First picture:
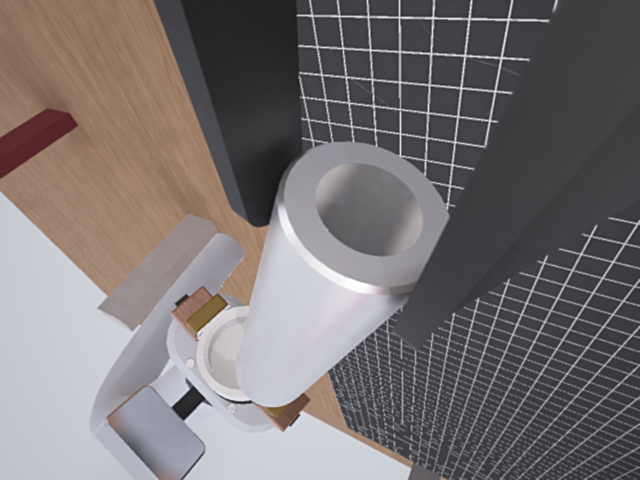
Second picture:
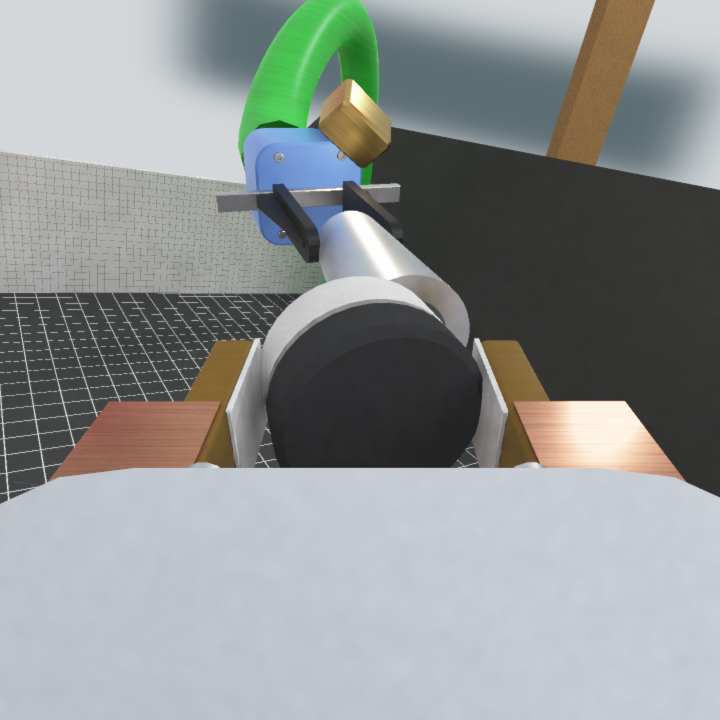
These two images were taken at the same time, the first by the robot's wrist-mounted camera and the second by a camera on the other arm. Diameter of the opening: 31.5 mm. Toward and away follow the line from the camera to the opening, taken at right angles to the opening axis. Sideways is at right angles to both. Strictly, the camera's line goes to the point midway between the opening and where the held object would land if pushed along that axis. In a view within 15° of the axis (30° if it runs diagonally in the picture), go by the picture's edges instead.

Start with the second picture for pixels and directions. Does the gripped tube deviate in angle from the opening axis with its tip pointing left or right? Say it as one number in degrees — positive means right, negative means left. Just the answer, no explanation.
-3
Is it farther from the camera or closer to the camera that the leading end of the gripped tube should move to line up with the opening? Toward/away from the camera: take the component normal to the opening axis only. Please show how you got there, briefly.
The second picture: tip at (409, 336), opening at (353, 364)
The first picture: tip at (273, 366), opening at (243, 348)
Let g be the gap along the axis, d the offset away from the second picture's camera, and s the offset to the right in the second picture
s ≈ 14.6 mm
In the second picture it looks -0.2 mm out along the axis: 0.55 g - 0.83 d + 0.1 s = -0.2
In the first picture it looks 9.4 mm across the axis (right is positive): 1.0 d - 0.05 s = 9.4
Solving: g = 12.3 mm, d = 10.1 mm
Answer: Closer
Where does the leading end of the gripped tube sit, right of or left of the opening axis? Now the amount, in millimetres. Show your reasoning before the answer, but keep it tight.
Tip at (409, 336), opening at (353, 364)
Gap along the axis ≈ 12.4 mm
Pushed straight in, it lands at (427, 360)
Its miss has a component of 65.0 px right
Scale that way ≈ 4.46 px/mm
Offset = 65.0 / 4.46 = 14.6 mm
Answer: 14.6 mm right
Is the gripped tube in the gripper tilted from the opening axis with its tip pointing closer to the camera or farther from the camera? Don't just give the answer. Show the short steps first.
Tip at (409, 336)
50 mm back along its center line: (375, 283)
If it were straight, that would be at (357, 268)
The difference has a component of 20.8 px farther from the camera
At about 2.71 px/mm, that's 20.8 / 2.71 = 7.7 mm
Its tail end leans asin(7.7 / 50) = 9° that way, so its tip points closer to the camera
Answer: Closer
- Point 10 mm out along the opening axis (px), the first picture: (241, 342)
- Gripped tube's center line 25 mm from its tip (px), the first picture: (283, 349)
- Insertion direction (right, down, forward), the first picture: [-0.08, 0.51, 0.85]
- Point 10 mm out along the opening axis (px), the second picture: (342, 343)
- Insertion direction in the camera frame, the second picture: [0.27, 0.49, -0.83]
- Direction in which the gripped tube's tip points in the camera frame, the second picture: [0.16, 0.40, -0.90]
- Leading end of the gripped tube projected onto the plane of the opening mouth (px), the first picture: (274, 372)
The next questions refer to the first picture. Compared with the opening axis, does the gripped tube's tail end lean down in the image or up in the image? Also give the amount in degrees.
0 degrees
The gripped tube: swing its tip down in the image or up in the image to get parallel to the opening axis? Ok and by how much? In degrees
0 degrees
